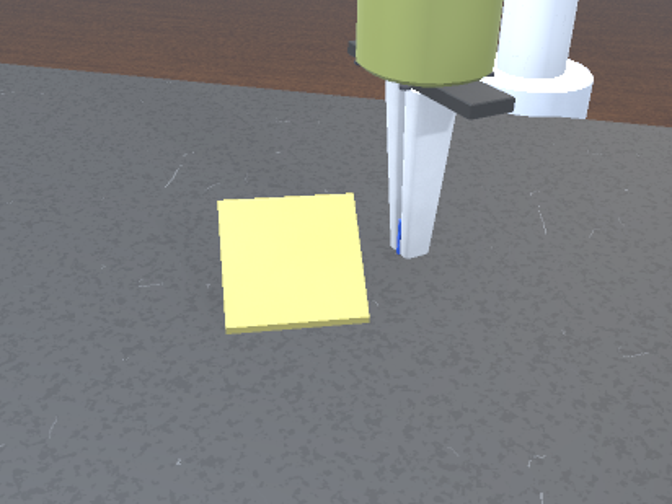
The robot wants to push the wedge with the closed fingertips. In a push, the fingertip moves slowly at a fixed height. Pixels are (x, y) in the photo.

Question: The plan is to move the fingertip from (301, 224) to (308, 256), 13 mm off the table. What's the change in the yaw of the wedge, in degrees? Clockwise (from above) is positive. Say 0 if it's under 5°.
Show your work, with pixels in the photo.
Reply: In the photo, it goes mostly down.
The center of mass is at (290, 264).
The push's line passes right of the center of mass.
Pushing down, right of the center of mass, turns it clockwise.
Answer: 23
